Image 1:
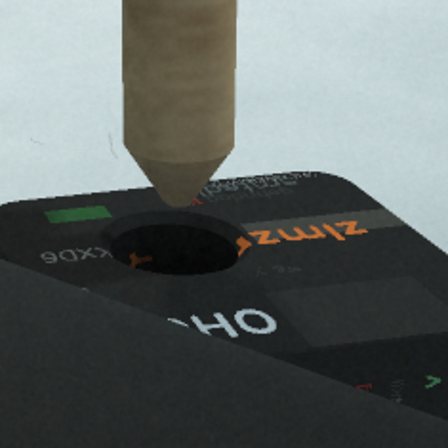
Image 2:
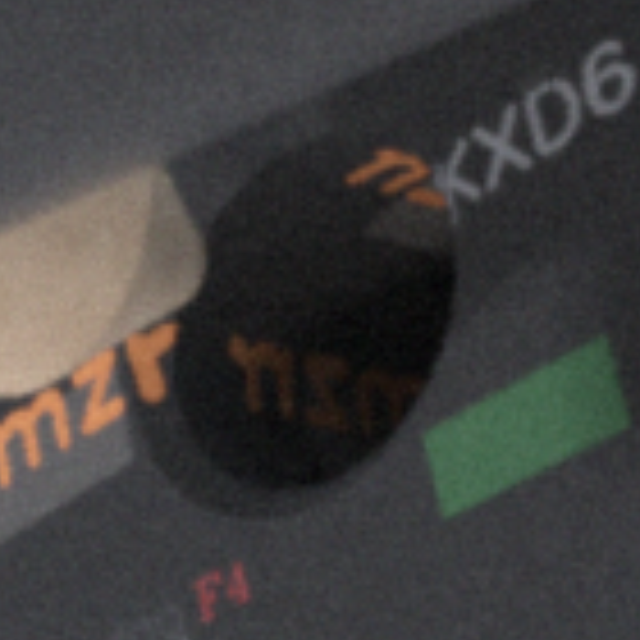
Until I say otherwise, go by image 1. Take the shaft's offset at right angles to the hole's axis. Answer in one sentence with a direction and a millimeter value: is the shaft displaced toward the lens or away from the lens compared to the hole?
It is displaced 1 mm toward the lens.
